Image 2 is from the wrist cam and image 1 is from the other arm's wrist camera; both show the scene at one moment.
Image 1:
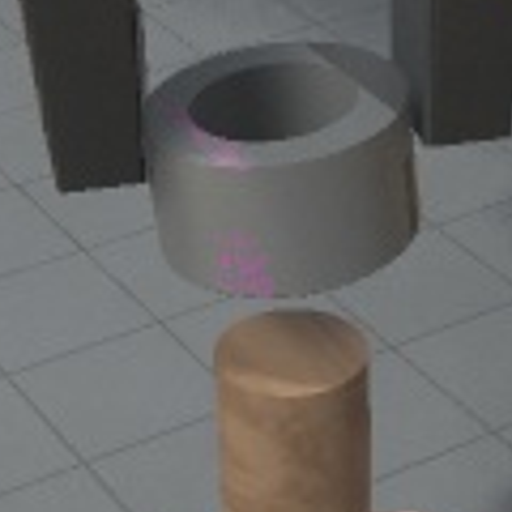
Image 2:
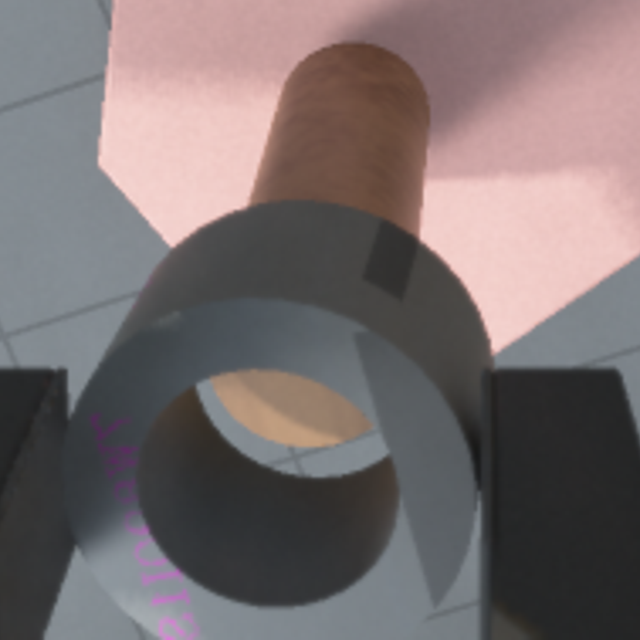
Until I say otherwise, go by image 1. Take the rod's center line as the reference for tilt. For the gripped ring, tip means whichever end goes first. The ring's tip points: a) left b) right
b
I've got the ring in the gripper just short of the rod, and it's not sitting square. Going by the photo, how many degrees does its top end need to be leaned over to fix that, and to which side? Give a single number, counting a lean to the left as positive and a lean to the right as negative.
-5°
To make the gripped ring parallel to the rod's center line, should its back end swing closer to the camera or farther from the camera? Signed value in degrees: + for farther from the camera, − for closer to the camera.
0
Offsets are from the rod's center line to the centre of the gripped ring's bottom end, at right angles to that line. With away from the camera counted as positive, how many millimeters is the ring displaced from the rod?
5.4 mm
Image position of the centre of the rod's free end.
[291, 350]
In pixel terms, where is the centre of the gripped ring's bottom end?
[290, 228]
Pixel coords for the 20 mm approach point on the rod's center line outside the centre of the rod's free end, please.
[286, 172]
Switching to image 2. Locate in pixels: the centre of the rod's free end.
[308, 357]
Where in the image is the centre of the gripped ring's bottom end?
[310, 371]
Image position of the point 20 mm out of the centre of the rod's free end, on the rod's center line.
[277, 523]
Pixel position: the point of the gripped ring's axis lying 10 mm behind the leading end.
[280, 452]
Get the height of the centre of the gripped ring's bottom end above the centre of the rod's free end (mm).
10.6 mm
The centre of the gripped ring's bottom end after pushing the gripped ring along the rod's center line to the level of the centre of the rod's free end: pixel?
[324, 294]
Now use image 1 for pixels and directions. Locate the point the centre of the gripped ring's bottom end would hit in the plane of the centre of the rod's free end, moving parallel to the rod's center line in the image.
[293, 320]
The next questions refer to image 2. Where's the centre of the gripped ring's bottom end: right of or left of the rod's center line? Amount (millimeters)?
right, 0.3 mm
